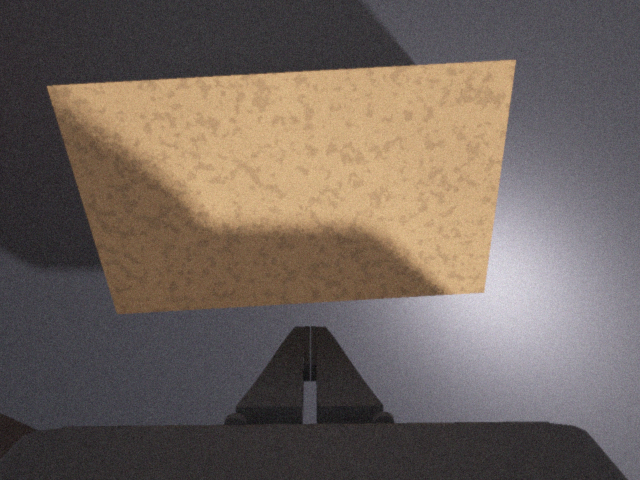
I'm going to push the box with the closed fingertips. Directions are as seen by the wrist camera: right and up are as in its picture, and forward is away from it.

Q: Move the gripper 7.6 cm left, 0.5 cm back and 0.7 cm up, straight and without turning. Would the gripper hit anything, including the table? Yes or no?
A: No
